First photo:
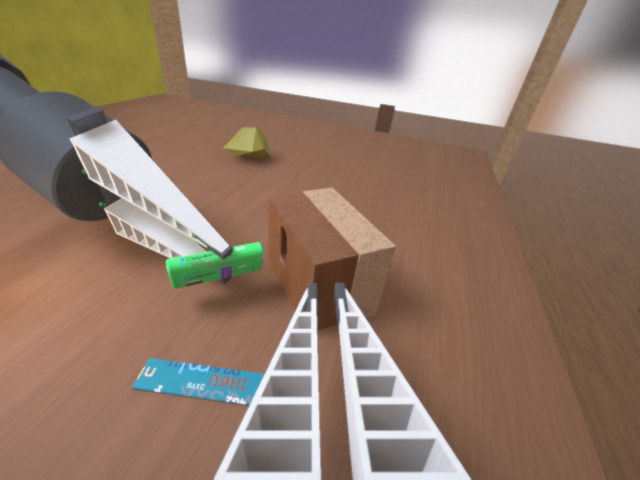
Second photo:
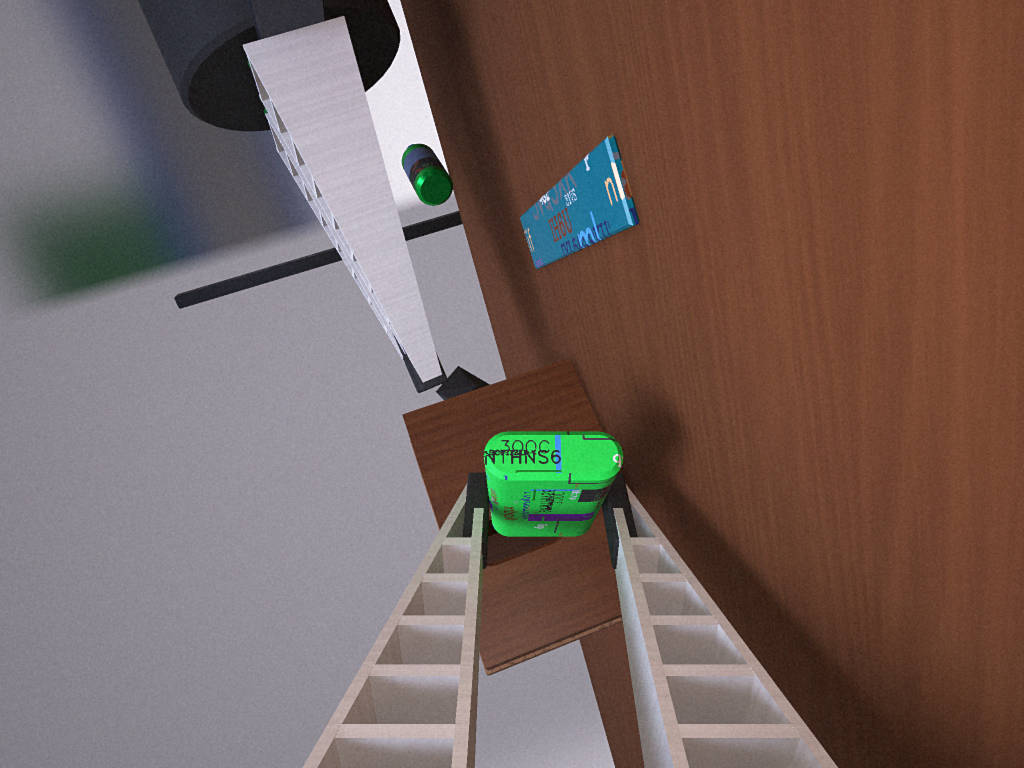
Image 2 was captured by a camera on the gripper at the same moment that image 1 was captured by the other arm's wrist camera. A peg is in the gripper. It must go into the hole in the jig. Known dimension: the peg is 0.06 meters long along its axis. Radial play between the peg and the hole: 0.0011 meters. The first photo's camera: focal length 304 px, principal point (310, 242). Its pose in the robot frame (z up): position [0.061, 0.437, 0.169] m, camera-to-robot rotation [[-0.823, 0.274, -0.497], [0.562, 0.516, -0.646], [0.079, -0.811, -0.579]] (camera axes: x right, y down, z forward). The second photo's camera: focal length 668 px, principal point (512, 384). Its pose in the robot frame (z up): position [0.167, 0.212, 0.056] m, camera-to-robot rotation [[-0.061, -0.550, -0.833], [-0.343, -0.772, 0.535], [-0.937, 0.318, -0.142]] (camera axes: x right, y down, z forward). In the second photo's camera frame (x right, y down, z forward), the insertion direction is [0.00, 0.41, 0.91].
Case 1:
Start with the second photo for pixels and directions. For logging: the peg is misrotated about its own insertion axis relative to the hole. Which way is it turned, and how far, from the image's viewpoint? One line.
clockwise 20 degrees
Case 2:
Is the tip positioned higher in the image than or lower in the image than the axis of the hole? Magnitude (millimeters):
Higher, 0.2 mm
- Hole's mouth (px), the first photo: (283, 246)
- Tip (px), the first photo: (260, 256)
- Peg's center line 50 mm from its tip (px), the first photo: (186, 271)
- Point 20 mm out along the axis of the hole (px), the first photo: (255, 252)
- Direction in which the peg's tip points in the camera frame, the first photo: [0.91, -0.18, 0.38]
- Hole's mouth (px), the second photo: (517, 531)
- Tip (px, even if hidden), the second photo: (541, 518)
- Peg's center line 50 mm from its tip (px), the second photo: (551, 468)
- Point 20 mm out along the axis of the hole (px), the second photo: (518, 516)
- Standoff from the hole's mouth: 15.9 mm
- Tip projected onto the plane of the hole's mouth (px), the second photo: (539, 530)
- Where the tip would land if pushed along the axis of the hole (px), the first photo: (281, 252)
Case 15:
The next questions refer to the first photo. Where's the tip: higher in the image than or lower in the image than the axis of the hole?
Lower
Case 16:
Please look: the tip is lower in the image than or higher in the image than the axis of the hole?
Lower
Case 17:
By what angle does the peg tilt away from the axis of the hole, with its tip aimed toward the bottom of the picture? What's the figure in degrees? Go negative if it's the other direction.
0
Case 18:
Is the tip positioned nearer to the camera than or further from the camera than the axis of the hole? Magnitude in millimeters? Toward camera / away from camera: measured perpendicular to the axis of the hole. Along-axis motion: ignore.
Further, 5.7 mm
